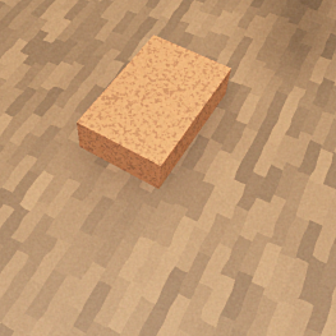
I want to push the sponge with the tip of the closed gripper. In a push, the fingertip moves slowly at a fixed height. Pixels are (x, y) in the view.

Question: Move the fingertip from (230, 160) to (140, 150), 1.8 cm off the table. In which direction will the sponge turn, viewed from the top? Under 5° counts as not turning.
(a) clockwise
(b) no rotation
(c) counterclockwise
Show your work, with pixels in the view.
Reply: In the view, it goes mostly left.
The center of mass is at (156, 107). Projected to the push's height, it's at (156, 101).
The push's line passes below the center of mass.
Pushing left, below the center of mass, turns it clockwise.
Answer: a
